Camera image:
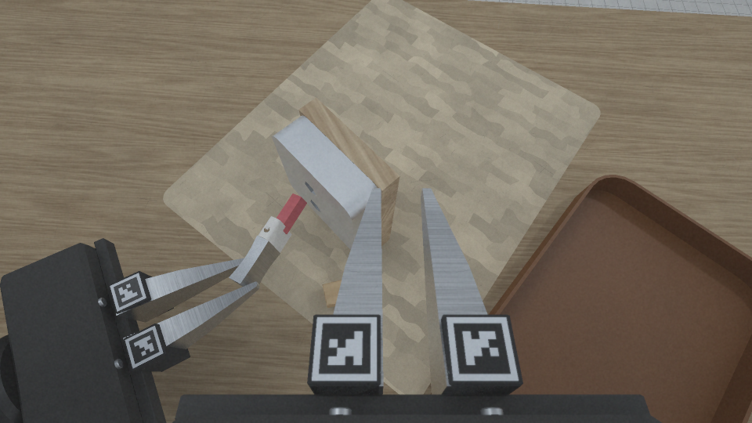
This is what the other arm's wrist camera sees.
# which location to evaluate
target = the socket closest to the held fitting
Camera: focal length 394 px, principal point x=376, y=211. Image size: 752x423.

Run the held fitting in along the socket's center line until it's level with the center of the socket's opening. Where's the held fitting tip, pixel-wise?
x=310, y=190

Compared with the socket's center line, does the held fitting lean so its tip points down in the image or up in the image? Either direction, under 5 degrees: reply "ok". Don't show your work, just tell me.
Up

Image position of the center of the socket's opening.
x=310, y=188

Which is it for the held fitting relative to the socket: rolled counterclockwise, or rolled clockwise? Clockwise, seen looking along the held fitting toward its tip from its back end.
Counterclockwise

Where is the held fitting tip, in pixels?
x=299, y=198

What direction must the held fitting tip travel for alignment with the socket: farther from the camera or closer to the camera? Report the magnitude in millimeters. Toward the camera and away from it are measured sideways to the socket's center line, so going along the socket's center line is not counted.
Can't tell exactly from this view: somewhere between 5.0 mm closer and 9.0 mm farther. A closer look or another angle would help.

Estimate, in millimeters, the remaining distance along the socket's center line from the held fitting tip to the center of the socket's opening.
8.8 mm

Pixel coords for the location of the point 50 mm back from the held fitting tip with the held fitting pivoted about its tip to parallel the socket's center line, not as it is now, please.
x=232, y=250

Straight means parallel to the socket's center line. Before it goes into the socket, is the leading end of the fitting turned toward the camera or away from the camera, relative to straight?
away

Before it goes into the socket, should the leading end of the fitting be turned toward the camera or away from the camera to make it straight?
toward

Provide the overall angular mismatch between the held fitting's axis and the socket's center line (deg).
20 degrees
